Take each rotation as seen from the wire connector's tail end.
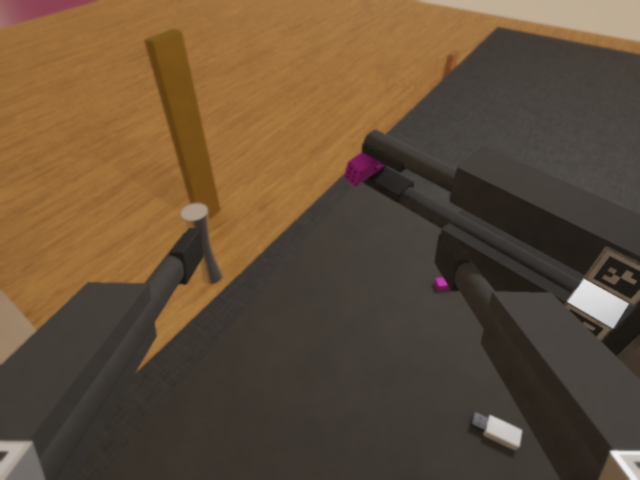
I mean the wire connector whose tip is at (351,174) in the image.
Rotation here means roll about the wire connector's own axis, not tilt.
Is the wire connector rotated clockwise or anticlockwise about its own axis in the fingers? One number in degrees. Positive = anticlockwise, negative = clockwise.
16
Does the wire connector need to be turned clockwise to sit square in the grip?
Yes
